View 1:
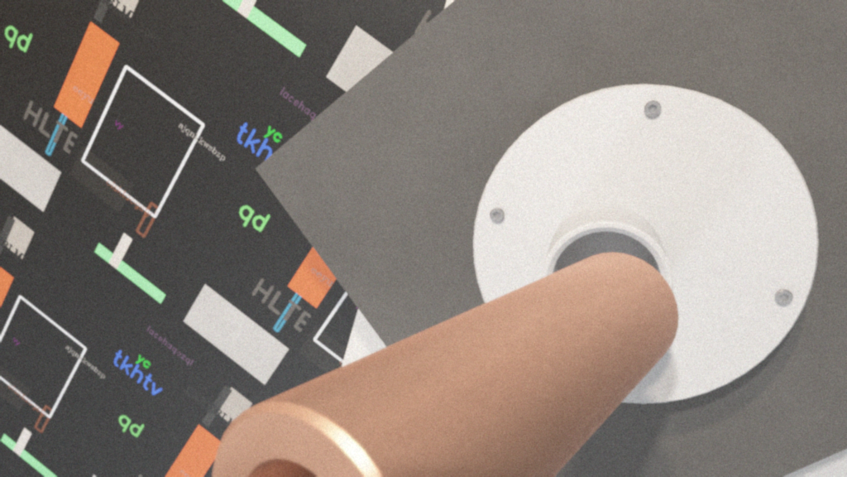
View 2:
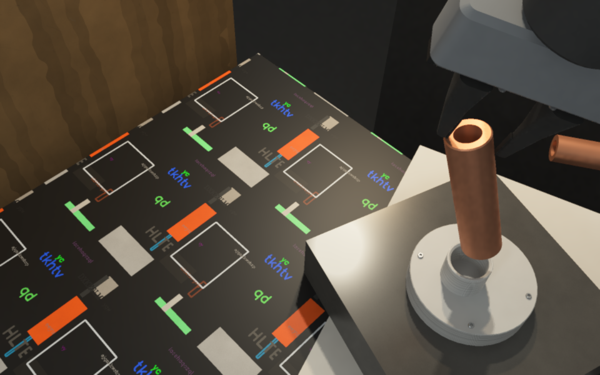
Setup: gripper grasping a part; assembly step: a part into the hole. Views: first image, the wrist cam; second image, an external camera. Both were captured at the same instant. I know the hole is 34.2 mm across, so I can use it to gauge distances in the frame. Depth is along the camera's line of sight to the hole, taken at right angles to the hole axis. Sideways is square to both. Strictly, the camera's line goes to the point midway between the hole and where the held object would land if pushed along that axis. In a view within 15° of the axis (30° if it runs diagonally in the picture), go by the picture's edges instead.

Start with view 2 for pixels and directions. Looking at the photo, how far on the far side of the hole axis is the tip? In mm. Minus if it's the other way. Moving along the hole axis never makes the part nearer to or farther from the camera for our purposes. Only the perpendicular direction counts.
+1.4
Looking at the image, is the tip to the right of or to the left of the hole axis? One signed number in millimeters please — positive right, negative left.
+1.9
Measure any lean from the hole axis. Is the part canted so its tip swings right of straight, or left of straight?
Right
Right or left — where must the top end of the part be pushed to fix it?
It must be pushed to the right.
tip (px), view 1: [615, 312]
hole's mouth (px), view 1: [605, 284]
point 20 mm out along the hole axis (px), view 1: [606, 305]
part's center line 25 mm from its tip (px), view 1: [584, 334]
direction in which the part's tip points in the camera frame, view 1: [0.55, -0.13, 0.82]
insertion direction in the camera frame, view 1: [0.25, -0.23, 0.94]
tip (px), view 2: [481, 243]
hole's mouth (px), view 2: [470, 260]
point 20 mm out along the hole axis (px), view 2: [476, 248]
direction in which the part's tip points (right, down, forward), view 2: [0.28, 0.69, 0.67]
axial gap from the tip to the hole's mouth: 27.2 mm
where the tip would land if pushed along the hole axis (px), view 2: [472, 260]
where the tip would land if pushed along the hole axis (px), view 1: [613, 283]
